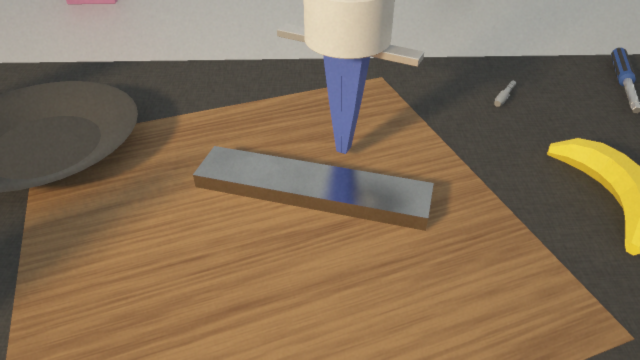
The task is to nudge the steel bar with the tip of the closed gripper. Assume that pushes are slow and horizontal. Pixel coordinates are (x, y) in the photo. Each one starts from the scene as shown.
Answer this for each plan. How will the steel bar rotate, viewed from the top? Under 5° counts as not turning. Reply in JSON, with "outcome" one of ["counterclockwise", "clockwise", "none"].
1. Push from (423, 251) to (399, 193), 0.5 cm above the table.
{"outcome": "counterclockwise"}
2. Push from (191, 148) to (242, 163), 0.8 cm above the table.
{"outcome": "none"}
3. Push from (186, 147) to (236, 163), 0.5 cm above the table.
{"outcome": "none"}
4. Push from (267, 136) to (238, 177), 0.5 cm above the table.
{"outcome": "counterclockwise"}
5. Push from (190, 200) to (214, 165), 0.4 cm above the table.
{"outcome": "clockwise"}
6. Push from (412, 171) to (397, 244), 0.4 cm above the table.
{"outcome": "clockwise"}
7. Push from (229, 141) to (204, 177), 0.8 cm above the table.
{"outcome": "counterclockwise"}
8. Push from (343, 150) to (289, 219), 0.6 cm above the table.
{"outcome": "clockwise"}
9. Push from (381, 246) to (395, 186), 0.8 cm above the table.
{"outcome": "counterclockwise"}
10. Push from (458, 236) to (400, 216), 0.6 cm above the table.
{"outcome": "none"}
